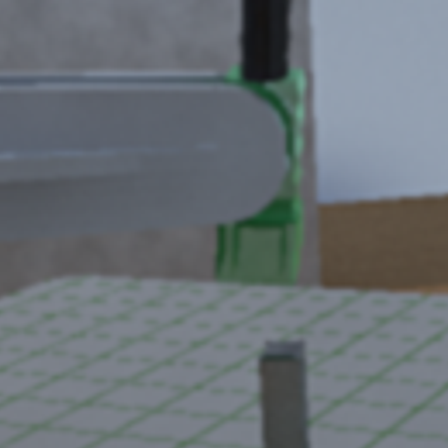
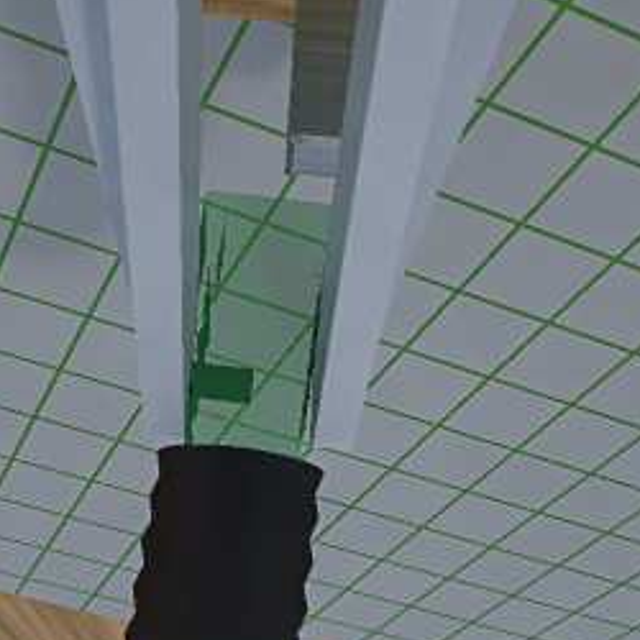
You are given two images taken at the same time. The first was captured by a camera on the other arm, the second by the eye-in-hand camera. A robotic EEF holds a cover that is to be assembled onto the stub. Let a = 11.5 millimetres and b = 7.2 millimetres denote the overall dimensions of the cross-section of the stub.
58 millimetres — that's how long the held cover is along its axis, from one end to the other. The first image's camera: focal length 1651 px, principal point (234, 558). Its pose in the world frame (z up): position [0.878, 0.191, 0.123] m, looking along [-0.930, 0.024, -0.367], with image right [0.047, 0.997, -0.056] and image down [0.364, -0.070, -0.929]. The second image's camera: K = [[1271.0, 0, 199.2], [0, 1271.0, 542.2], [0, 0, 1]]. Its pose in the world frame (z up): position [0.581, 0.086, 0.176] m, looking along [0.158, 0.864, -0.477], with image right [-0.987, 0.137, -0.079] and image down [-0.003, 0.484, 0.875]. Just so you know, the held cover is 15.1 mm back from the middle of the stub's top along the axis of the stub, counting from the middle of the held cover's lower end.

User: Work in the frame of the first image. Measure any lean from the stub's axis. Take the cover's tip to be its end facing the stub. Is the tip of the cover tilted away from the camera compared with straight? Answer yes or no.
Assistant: yes
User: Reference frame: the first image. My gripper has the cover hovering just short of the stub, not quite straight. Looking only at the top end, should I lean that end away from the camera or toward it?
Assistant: Away from the camera.
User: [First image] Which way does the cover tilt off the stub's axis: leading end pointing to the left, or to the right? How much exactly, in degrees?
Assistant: 4° left
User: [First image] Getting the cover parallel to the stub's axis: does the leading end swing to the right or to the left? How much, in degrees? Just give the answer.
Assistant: 4° right
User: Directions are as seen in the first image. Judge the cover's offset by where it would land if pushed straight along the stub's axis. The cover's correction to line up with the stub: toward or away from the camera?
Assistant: Away
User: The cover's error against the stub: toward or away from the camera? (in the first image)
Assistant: Toward
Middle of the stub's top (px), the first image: (282, 347)
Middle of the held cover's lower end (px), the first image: (258, 271)
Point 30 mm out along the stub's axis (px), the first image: (274, 176)
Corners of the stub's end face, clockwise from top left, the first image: (266, 340), (304, 339), (298, 355), (259, 356)
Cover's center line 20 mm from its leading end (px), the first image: (262, 154)
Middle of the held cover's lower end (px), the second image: (275, 230)
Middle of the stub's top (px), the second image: (329, 162)
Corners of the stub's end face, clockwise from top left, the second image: (290, 138), (376, 146), (368, 184), (285, 177)
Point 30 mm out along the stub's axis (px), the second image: (322, 343)
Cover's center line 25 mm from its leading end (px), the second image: (249, 403)
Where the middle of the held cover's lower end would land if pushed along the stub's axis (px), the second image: (281, 143)
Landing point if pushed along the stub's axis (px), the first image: (263, 357)
